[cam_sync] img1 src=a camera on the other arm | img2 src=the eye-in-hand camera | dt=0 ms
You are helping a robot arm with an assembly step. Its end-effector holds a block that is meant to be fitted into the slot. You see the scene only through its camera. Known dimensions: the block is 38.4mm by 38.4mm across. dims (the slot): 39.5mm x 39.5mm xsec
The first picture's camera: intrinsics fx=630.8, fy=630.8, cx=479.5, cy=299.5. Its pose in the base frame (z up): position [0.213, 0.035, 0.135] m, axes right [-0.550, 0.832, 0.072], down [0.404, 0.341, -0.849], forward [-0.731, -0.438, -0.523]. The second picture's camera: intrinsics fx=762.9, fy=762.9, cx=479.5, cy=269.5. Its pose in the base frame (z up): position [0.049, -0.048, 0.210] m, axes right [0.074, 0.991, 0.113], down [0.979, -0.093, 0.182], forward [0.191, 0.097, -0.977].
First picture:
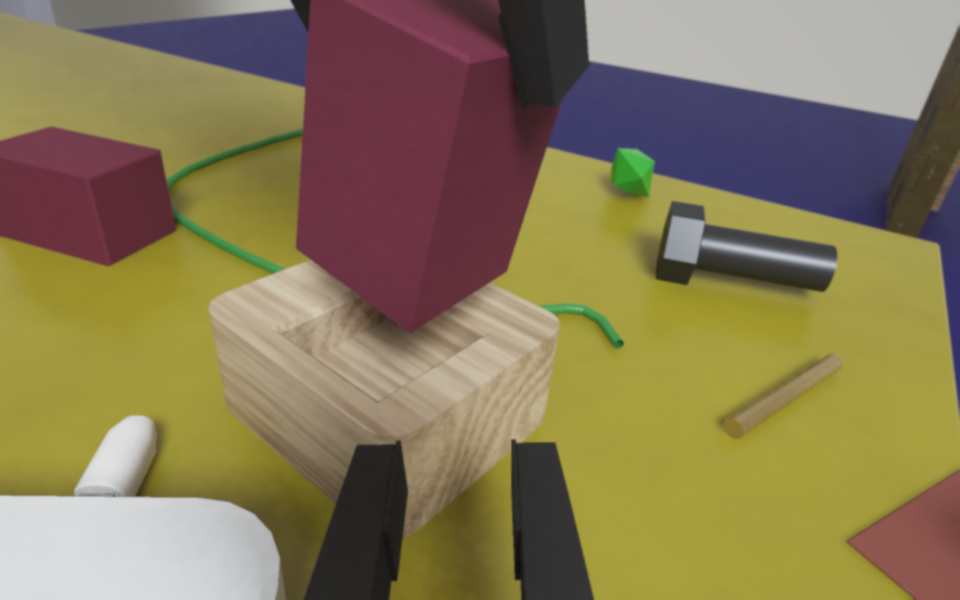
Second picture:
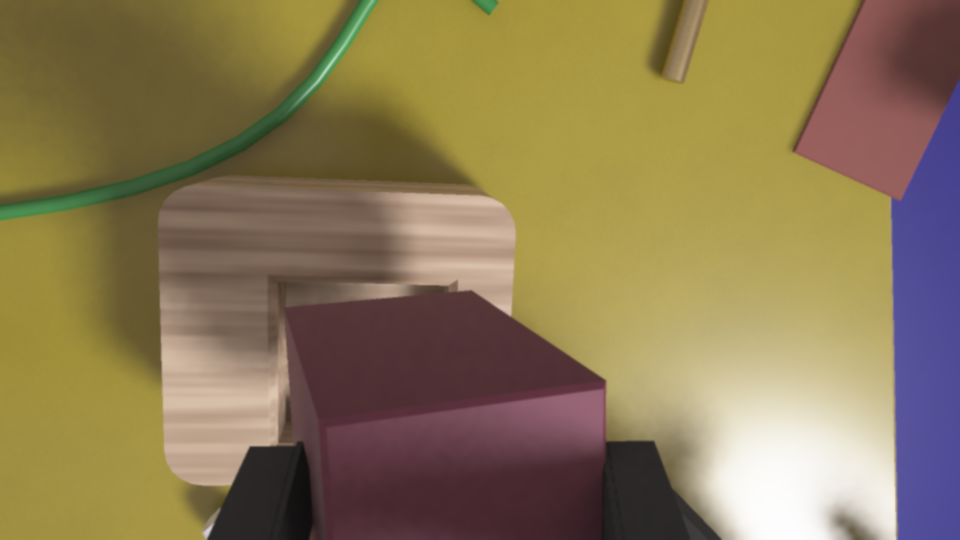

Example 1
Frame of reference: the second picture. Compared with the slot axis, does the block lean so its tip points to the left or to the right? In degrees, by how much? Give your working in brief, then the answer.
Tip at (384, 387)
50 mm back along its center line: (449, 495)
If it were straight, that would be at (381, 502)
The difference has a component of 68.2 px to the right
At about 6.87 px/mm, that's 68.2 / 6.87 = 9.9 mm
Its tail end leans asin(9.9 / 50) = 11° that way, so its tip points to the left
So: left, 11°
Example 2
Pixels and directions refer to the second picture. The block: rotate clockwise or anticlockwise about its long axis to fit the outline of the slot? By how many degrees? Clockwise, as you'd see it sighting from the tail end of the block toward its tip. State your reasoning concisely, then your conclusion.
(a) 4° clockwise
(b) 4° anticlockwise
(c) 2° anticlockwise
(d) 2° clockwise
Across its tip, its midline runs from (294, 398) to (468, 376)
Matched to the slot, that would run from (294, 392) to (468, 382)
So it's rolled about 4° anticlockwise
So: a
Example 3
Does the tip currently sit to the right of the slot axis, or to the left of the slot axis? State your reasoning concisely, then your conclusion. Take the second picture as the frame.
Tip at (384, 387), slot at (362, 367)
Gap along the axis ≈ 21.8 mm
Pushed straight in, it lands at (385, 356)
Its miss has a component of 22.0 px to the right
Scale that way ≈ 4.27 px/mm
Offset = 22.0 / 4.27 = 5.2 mm
So: right
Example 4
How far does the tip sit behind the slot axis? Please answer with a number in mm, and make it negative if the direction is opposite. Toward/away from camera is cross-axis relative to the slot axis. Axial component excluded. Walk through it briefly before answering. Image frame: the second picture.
The second picture: tip at (384, 387), slot at (362, 367)
The first picture: tip at (405, 263), slot at (383, 328)
Let g be the gap along the axis, d the offset away from the second picture's camera, and s the offset to the right in the second picture
s ≈ 5.2 mm
In the second picture it looks 3.6 mm out along the axis: 0.31 g + 0.95 d - 0.04 s = 3.6
In the first picture it looks 16.7 mm out along the axis: 0.82 g - 0.36 d - 0.44 s = 16.7
Solving: g = 21.8 mm, d = -3.1 mm
So: -3.1
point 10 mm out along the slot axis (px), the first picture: (383, 298)
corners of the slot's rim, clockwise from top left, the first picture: (280, 327), (388, 278), (484, 330), (378, 395)
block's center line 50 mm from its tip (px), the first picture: (442, 72)
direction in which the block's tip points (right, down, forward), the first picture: [-0.23, 0.76, 0.61]
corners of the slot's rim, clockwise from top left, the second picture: (276, 283), (449, 287), (442, 446), (276, 446)
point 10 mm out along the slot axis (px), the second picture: (360, 381)
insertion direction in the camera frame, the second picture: [-0.11, -0.18, 0.98]
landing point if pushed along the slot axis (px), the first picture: (404, 332)
